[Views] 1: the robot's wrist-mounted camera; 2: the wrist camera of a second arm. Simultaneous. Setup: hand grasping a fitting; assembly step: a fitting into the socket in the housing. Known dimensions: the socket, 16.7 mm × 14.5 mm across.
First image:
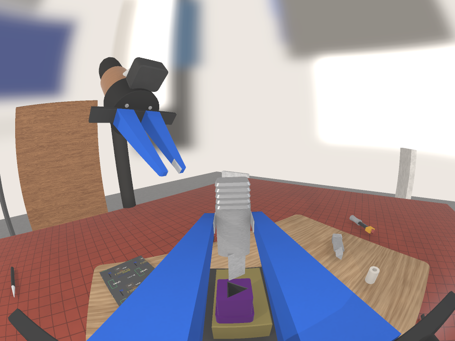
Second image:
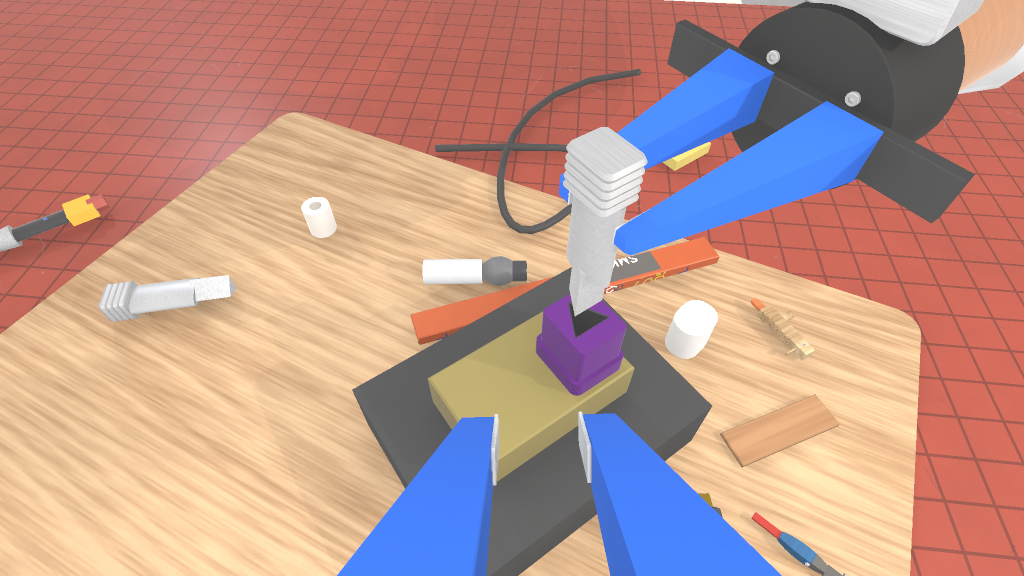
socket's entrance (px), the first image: (234, 289)
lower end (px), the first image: (234, 274)
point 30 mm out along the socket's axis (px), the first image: (233, 259)
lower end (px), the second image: (581, 302)
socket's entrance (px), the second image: (584, 318)
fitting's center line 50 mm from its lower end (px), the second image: (597, 204)
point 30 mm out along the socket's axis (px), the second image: (592, 269)
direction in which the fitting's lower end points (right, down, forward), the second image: [0.00, 0.63, 0.78]
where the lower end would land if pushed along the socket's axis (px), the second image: (578, 321)
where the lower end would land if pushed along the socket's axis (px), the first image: (234, 286)
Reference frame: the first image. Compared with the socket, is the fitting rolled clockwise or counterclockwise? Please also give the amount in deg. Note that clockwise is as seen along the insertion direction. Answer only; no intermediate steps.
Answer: 0 degrees
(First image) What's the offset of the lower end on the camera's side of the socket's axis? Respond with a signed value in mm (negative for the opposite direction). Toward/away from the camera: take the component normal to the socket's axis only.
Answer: -2.9
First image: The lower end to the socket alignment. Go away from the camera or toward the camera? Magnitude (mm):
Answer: toward, 2.9 mm
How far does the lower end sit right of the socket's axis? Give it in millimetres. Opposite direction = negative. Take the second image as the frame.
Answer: -2.0
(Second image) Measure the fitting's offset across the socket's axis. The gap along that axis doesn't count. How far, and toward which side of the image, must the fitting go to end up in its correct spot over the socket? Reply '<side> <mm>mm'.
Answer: right 2.0mm
